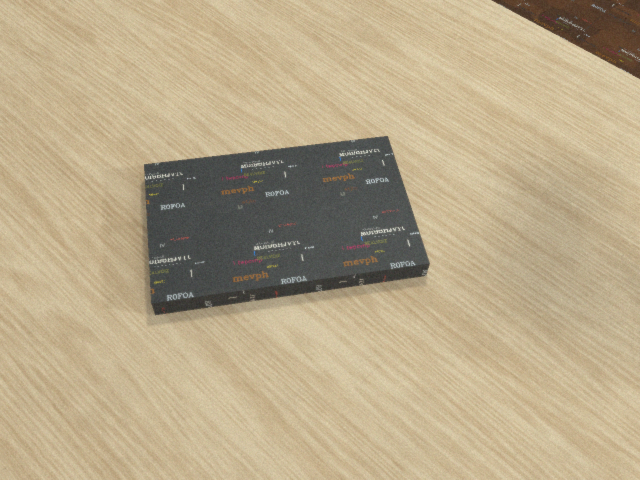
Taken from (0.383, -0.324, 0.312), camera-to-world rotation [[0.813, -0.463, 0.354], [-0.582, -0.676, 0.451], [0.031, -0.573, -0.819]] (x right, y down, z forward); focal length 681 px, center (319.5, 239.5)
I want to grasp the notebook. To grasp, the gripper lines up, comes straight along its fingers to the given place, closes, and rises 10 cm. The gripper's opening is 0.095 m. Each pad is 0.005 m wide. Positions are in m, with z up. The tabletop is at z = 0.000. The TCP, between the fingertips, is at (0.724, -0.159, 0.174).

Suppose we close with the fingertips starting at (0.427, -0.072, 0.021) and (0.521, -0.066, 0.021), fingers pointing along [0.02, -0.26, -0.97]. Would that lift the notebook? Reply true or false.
false
